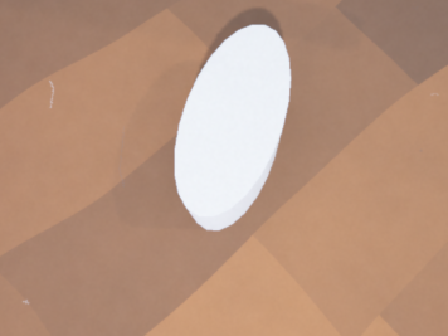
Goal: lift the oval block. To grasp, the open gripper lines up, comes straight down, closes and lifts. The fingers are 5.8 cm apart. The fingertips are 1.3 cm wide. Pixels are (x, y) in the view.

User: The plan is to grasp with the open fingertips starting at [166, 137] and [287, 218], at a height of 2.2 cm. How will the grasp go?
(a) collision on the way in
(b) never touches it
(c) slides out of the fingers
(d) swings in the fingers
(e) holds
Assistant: e
